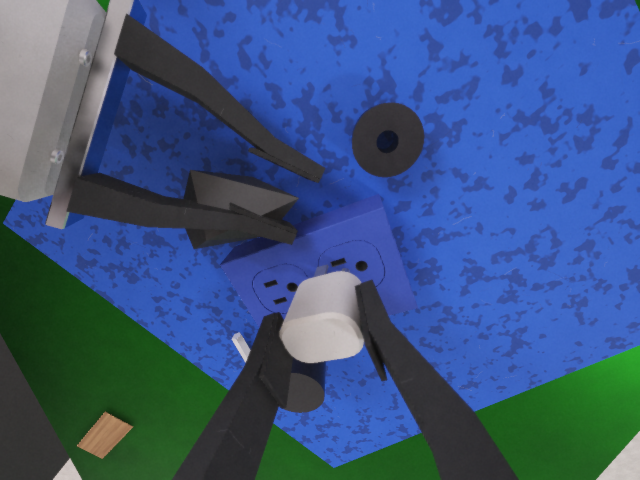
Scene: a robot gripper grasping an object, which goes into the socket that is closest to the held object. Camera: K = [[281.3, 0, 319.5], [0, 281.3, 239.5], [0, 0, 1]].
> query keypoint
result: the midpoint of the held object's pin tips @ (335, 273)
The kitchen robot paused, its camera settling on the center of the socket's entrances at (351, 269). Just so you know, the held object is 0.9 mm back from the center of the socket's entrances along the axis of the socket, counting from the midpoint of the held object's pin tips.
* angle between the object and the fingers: 9.5 degrees
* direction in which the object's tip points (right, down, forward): [0.18, -0.44, 0.88]
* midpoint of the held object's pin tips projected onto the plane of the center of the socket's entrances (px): (335, 272)

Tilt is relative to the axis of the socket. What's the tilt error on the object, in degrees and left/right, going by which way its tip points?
4.6° right

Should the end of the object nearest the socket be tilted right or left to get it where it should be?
left

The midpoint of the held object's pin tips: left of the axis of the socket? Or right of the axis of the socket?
left

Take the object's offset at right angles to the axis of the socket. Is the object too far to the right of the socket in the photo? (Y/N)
N

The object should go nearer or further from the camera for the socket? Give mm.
Nearer, 2.8 mm.

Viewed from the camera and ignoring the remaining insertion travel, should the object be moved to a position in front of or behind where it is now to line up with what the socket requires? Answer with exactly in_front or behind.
in_front
